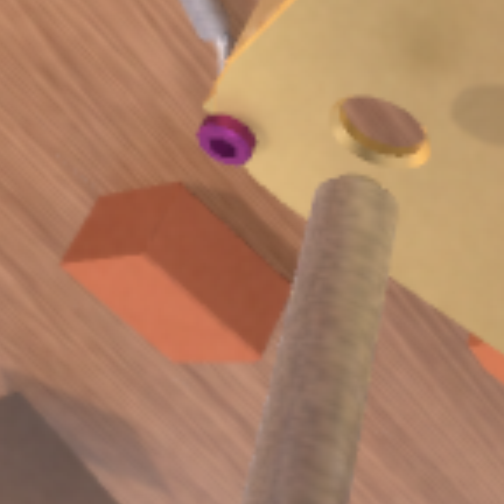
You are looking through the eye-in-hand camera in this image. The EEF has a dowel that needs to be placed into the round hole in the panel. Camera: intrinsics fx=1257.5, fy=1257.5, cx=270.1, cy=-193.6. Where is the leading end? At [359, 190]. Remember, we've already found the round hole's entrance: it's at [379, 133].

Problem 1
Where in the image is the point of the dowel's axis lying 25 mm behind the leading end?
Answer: [300, 476]
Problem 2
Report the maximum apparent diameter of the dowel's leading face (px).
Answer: 55 px
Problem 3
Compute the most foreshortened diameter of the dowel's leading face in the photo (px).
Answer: 31 px
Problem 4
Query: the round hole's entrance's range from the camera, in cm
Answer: 12.4 cm
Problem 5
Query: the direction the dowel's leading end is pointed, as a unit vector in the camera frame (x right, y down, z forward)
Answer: [0.23, -0.63, 0.74]
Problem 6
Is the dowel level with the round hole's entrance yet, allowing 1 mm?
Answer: No
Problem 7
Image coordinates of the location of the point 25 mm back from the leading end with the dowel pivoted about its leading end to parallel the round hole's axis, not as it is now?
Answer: [253, 458]
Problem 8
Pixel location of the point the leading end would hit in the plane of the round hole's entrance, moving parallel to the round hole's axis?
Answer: [386, 121]
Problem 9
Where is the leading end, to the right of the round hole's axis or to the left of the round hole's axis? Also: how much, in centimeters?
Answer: 0.0 cm
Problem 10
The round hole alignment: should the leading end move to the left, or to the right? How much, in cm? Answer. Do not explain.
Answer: 0.0 cm
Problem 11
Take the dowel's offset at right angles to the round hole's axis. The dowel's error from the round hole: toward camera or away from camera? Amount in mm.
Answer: Toward camera, 2 mm.
